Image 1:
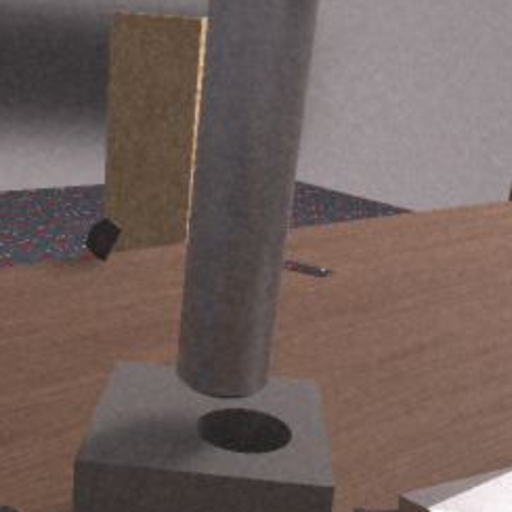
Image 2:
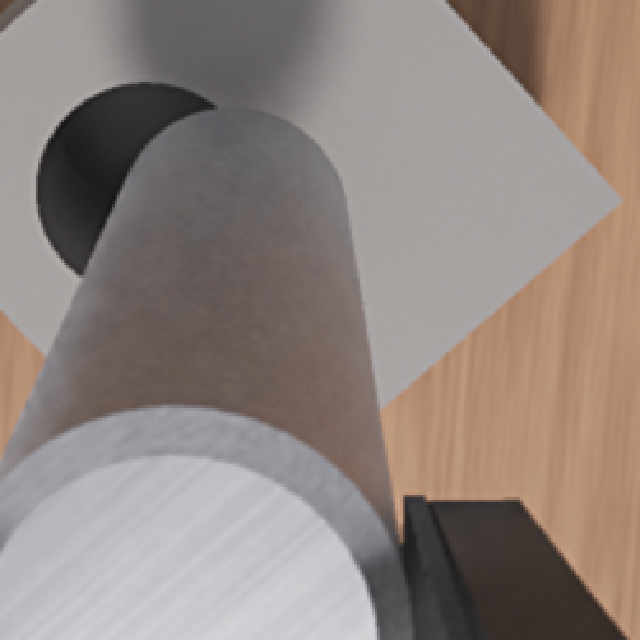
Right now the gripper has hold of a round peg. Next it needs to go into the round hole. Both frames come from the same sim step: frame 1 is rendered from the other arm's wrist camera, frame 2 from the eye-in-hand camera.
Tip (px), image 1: [221, 379]
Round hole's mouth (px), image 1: [243, 429]
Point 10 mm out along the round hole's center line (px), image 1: [246, 395]
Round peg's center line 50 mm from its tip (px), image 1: [241, 201]
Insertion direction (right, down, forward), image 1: [-0.07, 0.95, 0.31]
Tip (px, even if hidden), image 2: [234, 216]
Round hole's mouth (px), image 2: [146, 191]
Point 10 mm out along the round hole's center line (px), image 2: [145, 212]
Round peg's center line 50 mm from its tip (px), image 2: [217, 342]
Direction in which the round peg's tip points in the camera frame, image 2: [0.04, -0.12, 0.99]
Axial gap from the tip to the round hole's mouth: 10.8 mm
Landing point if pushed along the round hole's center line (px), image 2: [231, 194]
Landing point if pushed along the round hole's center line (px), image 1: [218, 415]
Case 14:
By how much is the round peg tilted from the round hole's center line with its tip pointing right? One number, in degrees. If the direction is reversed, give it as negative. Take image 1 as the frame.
-1
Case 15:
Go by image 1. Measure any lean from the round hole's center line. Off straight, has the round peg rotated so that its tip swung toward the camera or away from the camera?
Away from the camera
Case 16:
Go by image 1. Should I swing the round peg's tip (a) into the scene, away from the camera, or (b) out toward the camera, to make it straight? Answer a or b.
b
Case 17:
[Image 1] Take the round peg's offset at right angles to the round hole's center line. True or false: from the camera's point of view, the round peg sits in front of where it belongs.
False
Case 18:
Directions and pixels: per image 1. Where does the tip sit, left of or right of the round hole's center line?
Left
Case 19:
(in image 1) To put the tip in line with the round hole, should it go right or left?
Right
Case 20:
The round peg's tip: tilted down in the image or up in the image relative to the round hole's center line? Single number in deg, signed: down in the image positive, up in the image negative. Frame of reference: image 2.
2
